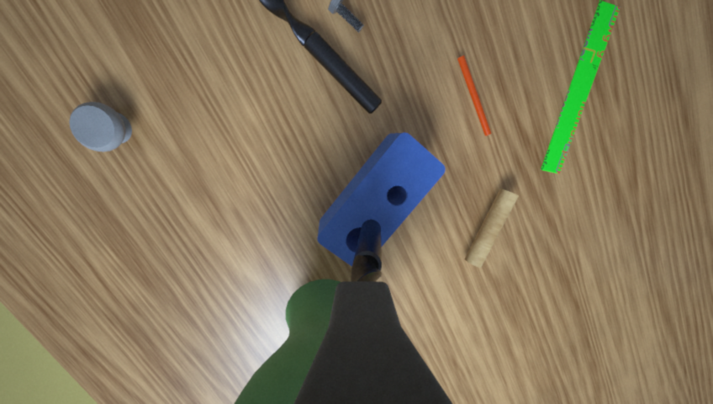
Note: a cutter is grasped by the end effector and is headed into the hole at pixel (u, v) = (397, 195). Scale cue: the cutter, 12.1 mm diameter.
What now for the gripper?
Tilt the cutter's rear end 10 degrees right and 4 degrees down in the image, pivoting on its leading end. Move the cutter 15.9 mm right and 20.1 mm up in the image. Then slide it straight in.
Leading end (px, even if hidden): (371, 228)
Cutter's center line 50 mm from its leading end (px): (368, 258)
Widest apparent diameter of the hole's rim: 20 px
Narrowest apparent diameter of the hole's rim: 19 px
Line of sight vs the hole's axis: 18 degrees
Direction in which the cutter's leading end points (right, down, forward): [0.08, -0.17, 0.98]
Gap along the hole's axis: 1.0 mm
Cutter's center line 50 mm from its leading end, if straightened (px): (387, 264)
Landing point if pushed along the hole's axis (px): (370, 227)
